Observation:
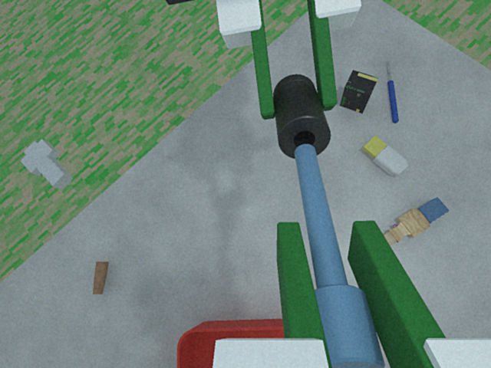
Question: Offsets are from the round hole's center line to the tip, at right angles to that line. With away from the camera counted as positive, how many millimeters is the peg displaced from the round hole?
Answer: 1.3 mm
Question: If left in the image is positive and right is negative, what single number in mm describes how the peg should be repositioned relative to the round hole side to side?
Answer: -0.7 mm
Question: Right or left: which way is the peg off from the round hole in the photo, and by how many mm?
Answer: Left, 0.7 mm
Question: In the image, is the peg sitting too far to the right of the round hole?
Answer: No
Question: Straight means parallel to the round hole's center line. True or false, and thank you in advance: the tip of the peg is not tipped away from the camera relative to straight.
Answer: True
